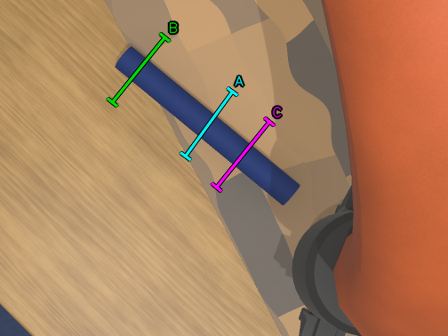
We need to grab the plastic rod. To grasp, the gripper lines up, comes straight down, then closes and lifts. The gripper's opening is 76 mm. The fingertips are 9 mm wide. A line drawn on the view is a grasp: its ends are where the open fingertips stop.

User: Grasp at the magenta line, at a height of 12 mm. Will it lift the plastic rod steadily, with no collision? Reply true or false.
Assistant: true
